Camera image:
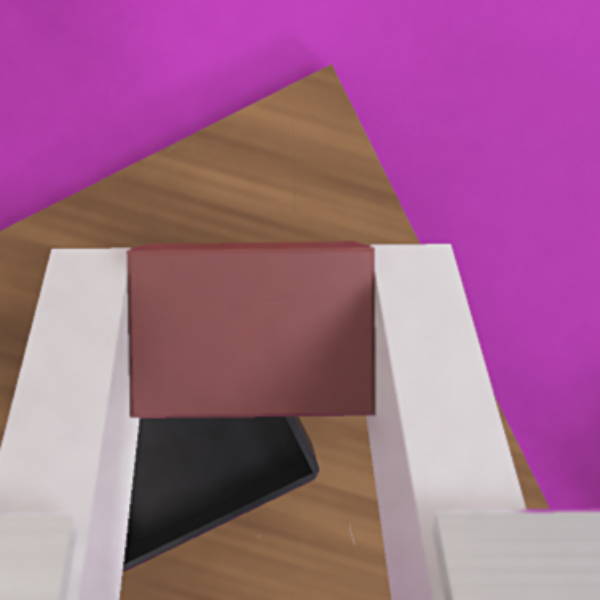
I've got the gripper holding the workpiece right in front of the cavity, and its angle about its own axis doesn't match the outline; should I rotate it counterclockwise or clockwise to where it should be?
Rotate it 26° counterclockwise.
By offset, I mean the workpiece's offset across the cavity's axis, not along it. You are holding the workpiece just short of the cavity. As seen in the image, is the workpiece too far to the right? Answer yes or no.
Yes
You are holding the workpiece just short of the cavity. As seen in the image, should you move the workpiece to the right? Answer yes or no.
No
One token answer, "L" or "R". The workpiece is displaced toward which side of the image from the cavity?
R
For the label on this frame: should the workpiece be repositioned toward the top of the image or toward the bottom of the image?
Bottom
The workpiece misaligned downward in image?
No
